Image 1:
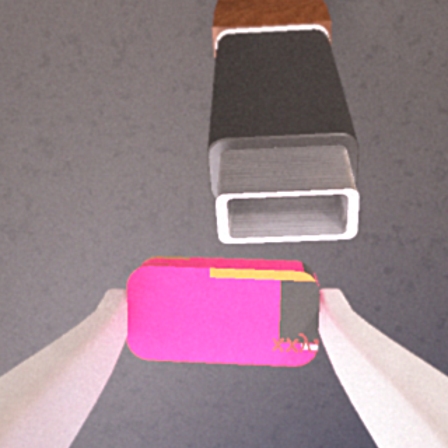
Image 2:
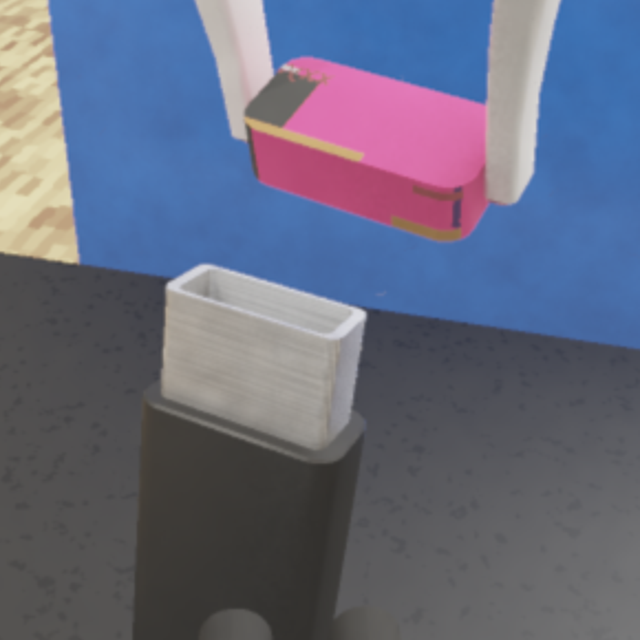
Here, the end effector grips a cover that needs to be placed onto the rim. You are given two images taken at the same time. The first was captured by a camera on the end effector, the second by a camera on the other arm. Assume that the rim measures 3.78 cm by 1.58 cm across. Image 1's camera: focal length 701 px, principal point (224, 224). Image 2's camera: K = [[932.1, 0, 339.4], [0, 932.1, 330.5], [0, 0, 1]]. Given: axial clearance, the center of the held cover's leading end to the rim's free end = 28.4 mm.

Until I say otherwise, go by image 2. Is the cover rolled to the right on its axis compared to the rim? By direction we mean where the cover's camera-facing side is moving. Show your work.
Across its leading end, its midline runs from (271, 141) to (485, 209)
Matched to the rim, that would run from (268, 146) to (488, 204)
So it's rolled about 4° to the left
Answer: No

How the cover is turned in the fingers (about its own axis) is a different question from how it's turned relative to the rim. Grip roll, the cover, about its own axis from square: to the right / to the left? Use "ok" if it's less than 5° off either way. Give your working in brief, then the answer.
Across its leading end, its midline runs from (271, 141) to (485, 209)
Square in the fingers, that would run from (270, 143) to (486, 207)
So it's rolled about 1° to the left
Answer: ok

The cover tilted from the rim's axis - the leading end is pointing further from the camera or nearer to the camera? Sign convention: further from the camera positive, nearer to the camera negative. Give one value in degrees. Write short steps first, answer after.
If it were straight, the cover would be seen about 74° from end-on
It's seen about 48° from end-on
Its back end leans 74 - 48 = 26° nearer to the camera, so its leading end points further from the camera
Answer: 26

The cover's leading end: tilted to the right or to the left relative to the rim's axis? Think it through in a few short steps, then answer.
Leading end at (374, 174)
10 mm back along its center line: (372, 131)
If it were straight, that would be at (382, 120)
The difference has a component of 9.0 px to the left
At about 5.66 px/mm, that's 9.0 / 5.66 = 1.6 mm
Its back end leans asin(1.6 / 10) = 9° that way, so its leading end points to the right
Answer: Right
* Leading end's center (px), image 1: (225, 302)
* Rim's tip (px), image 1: (287, 216)
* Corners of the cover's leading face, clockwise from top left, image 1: (137, 255), (317, 261), (313, 348), (137, 341)
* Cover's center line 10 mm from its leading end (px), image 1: (223, 312)
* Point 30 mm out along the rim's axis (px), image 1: (293, 288)
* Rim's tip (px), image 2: (266, 299)
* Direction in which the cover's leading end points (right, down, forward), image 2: [0.05, 0.62, 0.78]
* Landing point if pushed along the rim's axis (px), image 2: (353, 314)
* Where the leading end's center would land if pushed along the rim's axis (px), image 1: (227, 234)
